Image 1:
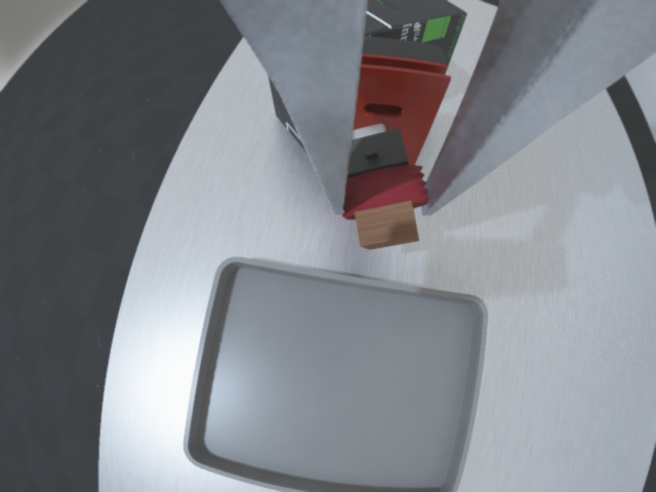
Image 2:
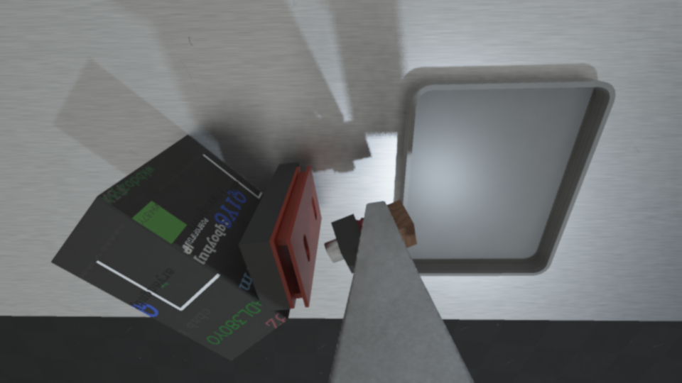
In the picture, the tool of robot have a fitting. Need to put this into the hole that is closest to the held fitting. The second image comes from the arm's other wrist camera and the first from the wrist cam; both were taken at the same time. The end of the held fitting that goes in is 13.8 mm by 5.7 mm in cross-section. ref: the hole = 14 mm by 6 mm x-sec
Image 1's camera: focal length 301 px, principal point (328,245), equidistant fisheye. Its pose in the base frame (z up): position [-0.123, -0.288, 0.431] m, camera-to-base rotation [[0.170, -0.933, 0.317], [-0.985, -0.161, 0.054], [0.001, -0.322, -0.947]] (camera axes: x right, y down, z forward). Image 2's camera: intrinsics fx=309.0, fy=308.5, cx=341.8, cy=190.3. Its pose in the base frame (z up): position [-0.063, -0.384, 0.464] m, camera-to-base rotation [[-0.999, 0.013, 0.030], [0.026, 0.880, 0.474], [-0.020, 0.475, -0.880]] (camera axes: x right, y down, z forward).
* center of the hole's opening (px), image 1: (383,110)
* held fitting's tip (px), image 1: (369,129)
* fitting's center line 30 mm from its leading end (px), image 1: (386,212)
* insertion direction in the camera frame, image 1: [0.05, -0.95, 0.32]
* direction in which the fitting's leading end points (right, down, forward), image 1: [-0.14, -0.98, 0.13]
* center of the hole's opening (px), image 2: (306,248)
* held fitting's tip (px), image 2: (328,253)
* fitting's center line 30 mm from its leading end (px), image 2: (388,229)
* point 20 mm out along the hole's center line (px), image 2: (350,243)
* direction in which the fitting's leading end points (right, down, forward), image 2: [-0.93, 0.37, 0.00]
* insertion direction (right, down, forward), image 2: [-0.99, 0.12, 0.09]
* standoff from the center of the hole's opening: 9.2 mm
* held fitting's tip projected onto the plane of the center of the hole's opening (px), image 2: (309,255)
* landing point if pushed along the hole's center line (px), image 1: (369,111)
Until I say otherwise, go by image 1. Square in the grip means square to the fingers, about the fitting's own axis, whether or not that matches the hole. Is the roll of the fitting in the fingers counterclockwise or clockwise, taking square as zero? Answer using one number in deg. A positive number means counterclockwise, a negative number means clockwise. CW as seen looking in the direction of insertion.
19
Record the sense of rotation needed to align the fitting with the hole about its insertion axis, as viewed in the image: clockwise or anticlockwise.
clockwise
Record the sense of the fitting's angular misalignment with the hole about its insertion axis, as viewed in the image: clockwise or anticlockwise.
anticlockwise
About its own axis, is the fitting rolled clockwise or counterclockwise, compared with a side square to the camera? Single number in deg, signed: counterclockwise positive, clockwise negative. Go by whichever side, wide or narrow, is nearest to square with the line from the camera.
6
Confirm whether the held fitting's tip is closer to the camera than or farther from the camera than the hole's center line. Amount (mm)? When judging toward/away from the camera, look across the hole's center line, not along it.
farther, 0.1 mm
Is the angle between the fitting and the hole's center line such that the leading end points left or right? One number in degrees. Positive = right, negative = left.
-9
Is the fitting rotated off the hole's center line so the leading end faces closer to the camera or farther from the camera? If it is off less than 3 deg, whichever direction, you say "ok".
closer
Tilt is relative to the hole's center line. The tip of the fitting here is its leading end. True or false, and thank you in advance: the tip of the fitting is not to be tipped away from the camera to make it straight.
False
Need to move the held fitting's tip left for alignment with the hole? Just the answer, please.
no
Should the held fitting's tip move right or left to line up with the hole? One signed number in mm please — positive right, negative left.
5.2
